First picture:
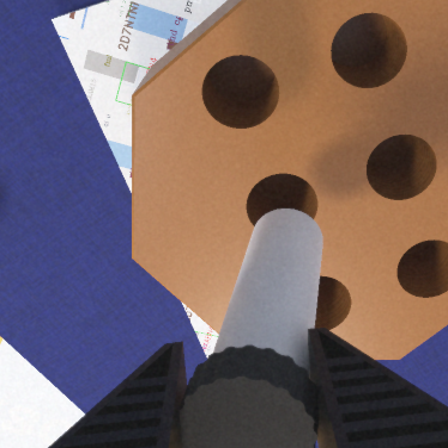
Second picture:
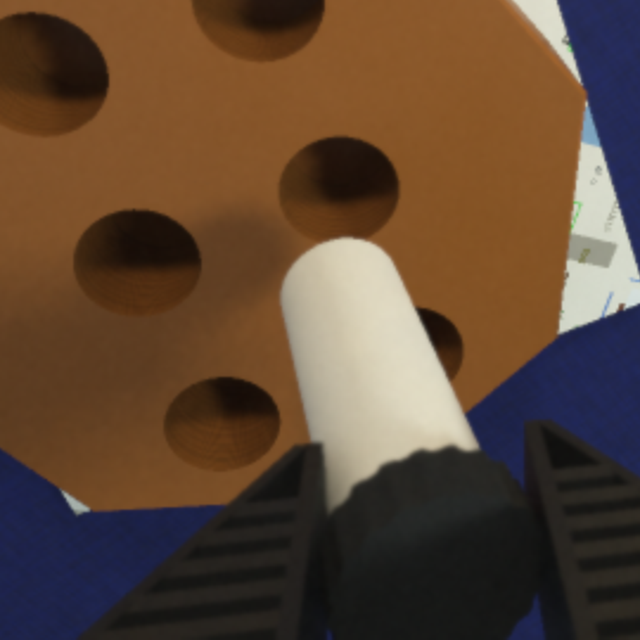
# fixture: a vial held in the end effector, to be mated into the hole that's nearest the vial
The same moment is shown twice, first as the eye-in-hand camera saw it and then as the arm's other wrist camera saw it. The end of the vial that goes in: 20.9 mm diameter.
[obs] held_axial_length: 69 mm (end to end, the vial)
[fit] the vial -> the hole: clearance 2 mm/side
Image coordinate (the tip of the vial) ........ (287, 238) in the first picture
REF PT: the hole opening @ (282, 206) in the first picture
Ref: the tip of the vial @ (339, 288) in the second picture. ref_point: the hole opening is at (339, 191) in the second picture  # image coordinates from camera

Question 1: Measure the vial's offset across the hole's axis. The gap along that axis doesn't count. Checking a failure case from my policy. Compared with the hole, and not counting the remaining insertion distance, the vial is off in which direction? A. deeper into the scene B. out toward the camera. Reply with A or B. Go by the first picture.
B
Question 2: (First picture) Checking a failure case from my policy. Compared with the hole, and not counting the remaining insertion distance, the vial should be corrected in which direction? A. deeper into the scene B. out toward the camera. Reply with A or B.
A
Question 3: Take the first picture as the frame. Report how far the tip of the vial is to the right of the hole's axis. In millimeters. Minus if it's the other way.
1
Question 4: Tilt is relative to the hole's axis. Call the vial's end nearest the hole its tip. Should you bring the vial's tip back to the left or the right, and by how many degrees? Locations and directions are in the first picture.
The left, 10°
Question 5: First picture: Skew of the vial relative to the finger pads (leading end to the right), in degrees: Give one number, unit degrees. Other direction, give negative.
12
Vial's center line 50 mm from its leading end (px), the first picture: (261, 359)
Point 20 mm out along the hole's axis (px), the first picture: (285, 235)
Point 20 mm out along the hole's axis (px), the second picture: (339, 237)
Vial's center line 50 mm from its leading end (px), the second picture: (403, 476)
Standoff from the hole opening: 30 mm
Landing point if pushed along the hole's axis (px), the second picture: (340, 213)
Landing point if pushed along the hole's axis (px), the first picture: (282, 193)
